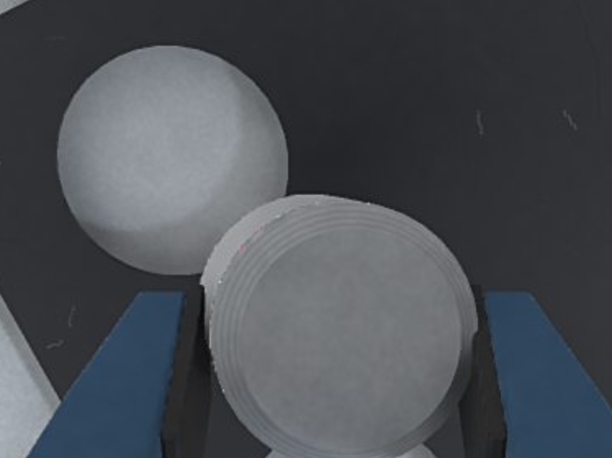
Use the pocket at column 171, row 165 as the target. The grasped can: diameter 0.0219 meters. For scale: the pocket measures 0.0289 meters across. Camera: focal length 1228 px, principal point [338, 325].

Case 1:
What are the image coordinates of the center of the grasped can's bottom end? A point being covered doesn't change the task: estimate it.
[305, 302]
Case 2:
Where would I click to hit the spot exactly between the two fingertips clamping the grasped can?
[334, 340]
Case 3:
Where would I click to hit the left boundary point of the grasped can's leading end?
[217, 304]
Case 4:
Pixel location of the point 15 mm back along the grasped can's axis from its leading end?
[328, 322]
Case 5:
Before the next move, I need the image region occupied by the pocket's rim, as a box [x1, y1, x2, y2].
[55, 46, 288, 278]
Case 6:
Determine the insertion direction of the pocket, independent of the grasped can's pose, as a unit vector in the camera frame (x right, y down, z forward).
[0.00, -0.29, 0.96]
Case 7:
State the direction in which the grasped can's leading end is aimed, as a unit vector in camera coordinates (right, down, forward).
[-0.16, -0.13, 0.98]
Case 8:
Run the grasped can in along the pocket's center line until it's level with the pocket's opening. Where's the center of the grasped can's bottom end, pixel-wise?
[312, 233]
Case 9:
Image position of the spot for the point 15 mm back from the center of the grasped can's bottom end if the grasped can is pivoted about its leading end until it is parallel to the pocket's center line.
[301, 348]
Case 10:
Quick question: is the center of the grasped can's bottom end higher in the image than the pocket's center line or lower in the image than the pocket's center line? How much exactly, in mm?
8.6 mm lower
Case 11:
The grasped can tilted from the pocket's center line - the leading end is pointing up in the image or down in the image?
down
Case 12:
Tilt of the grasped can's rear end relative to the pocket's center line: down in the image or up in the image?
up
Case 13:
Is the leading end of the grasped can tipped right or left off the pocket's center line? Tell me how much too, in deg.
9 degrees left
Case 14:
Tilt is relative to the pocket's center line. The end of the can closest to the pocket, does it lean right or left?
It leans left.
